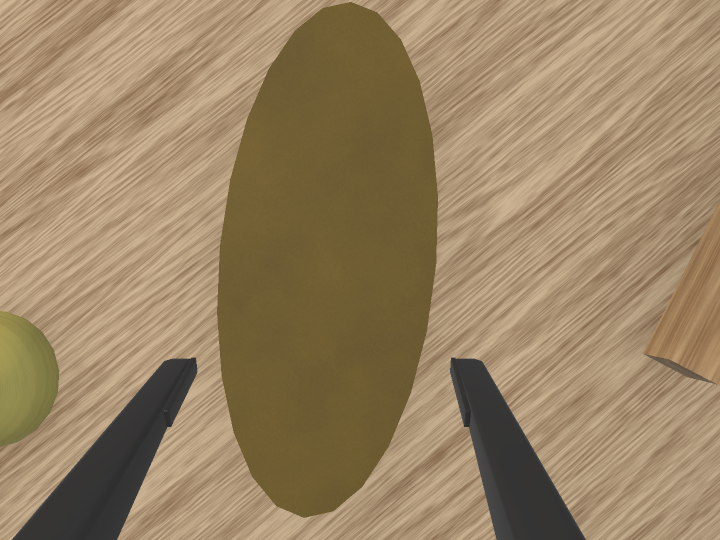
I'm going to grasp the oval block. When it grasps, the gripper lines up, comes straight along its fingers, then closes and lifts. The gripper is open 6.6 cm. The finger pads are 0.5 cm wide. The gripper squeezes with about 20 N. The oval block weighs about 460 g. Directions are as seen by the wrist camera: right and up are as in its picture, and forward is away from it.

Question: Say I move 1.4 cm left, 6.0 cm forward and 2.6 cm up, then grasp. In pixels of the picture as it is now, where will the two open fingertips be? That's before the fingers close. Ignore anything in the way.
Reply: (203, 265) and (384, 265)

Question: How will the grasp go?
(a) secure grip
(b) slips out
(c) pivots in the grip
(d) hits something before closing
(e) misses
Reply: e

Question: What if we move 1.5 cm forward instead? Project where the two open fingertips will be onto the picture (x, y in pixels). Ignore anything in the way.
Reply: (210, 356) and (441, 356)

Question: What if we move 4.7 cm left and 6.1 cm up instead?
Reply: (16, 130) and (269, 130)

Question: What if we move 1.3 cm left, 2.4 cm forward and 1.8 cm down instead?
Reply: (177, 411) and (396, 411)
